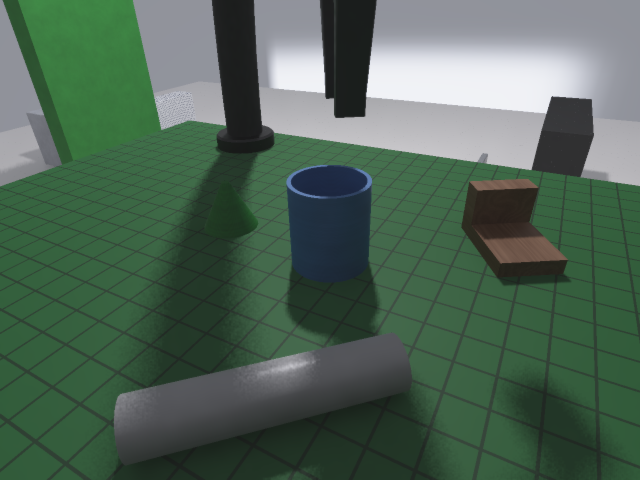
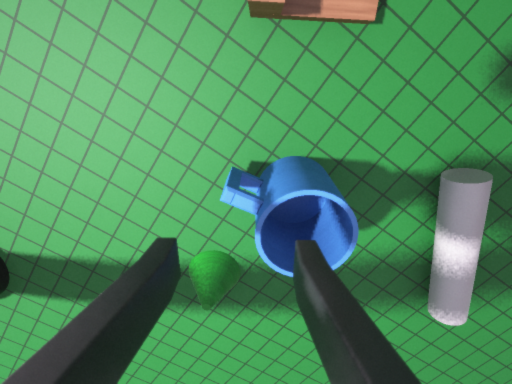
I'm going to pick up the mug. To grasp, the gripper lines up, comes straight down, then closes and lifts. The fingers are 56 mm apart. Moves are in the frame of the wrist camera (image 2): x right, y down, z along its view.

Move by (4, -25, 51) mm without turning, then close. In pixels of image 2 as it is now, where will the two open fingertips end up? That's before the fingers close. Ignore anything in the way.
(206, 202) and (289, 204)

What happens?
A finger hits the mug on the way in.
